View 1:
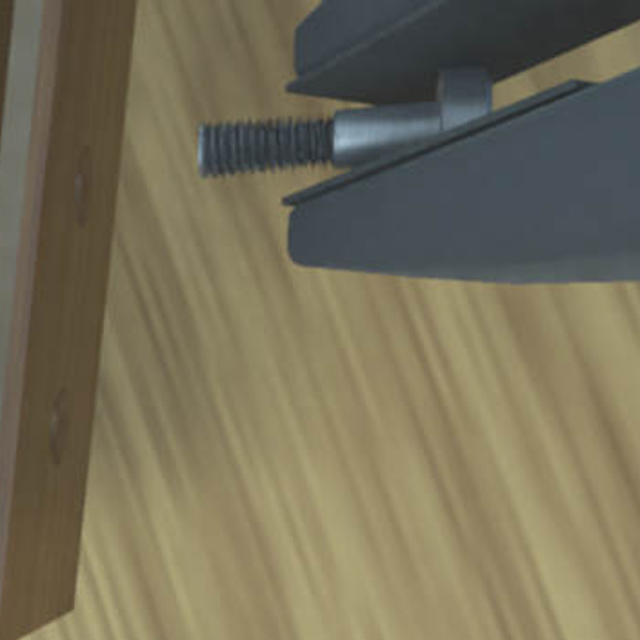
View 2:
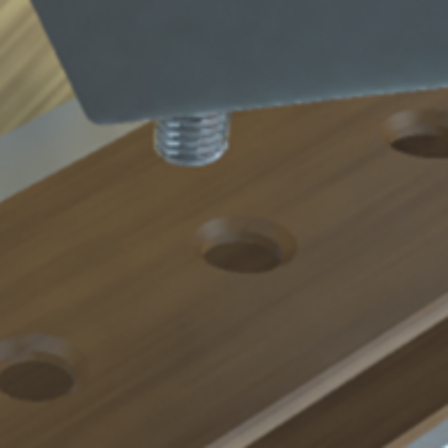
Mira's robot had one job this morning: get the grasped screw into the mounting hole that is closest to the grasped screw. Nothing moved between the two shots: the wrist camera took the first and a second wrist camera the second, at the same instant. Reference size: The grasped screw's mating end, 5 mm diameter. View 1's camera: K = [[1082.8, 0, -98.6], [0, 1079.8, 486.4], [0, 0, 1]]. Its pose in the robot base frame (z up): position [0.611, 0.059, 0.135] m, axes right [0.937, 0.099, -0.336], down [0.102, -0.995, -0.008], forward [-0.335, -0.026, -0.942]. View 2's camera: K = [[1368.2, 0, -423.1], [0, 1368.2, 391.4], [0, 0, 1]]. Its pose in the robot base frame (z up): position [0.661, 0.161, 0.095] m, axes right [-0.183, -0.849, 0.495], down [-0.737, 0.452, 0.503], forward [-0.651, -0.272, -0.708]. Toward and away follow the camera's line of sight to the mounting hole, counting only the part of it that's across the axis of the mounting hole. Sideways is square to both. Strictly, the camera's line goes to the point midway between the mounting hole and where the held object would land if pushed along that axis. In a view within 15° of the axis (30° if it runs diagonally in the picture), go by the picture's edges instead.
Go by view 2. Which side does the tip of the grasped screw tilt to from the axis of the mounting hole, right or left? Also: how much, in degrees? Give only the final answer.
Right, 0.6°
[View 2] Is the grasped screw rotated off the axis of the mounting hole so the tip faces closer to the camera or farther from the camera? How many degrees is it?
Farther, 4.6°
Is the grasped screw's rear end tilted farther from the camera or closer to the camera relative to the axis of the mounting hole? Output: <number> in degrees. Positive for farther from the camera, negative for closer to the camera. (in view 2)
-4.6
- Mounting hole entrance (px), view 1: (84, 186)
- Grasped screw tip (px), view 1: (200, 151)
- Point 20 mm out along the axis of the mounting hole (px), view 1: (328, 188)
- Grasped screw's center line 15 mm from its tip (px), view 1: (389, 136)
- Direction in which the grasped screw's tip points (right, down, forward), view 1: [-0.93, -0.03, 0.37]
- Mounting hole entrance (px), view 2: (244, 243)
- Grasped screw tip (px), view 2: (189, 146)
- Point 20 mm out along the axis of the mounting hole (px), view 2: (284, 2)
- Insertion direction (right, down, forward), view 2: [0.18, 0.74, 0.65]
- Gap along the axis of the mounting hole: 9.3 mm
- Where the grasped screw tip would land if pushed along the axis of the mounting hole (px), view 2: (176, 249)
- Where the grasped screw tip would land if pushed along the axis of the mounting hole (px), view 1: (94, 151)
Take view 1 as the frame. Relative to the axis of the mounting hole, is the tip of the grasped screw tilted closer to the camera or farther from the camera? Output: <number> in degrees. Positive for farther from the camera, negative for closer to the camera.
1.1
